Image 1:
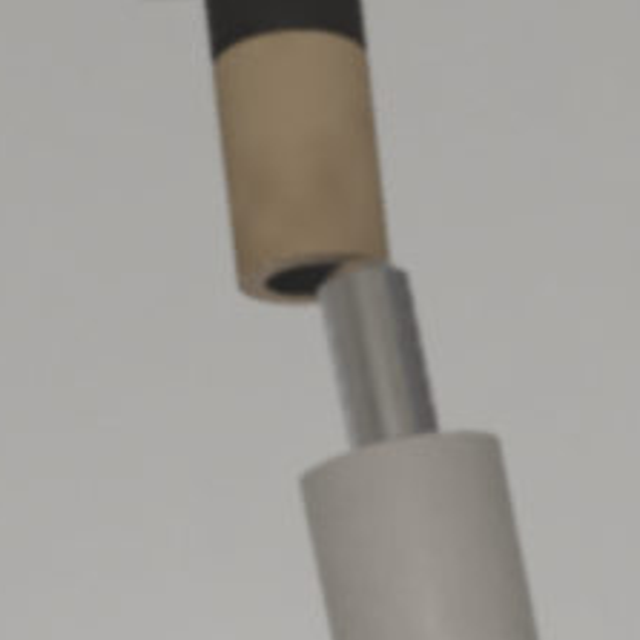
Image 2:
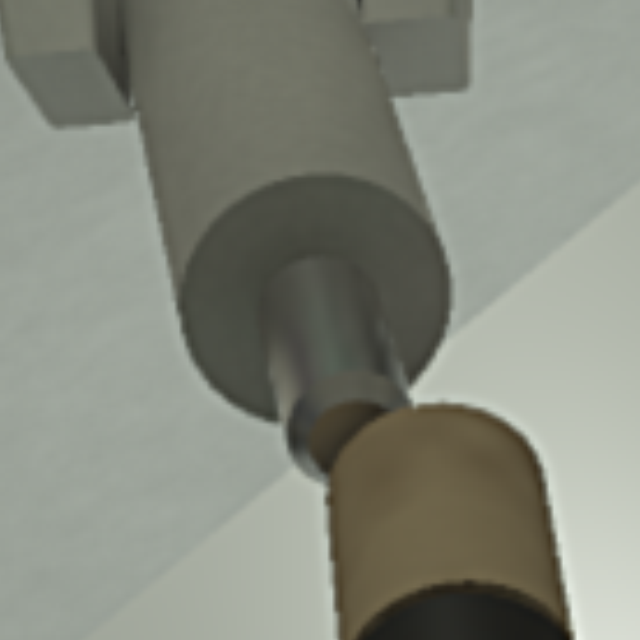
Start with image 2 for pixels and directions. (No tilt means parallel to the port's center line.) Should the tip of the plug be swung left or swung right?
It should be swung left.

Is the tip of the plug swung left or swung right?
It's swung right.

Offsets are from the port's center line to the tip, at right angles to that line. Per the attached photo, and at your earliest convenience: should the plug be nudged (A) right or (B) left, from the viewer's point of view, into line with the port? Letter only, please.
A

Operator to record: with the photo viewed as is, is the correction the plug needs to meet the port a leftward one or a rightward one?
Rightward

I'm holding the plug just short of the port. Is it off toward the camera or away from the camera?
It's off toward the camera.

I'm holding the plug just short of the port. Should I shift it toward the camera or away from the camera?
I should shift it away from the camera.

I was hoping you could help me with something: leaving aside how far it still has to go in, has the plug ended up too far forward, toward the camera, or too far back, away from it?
forward
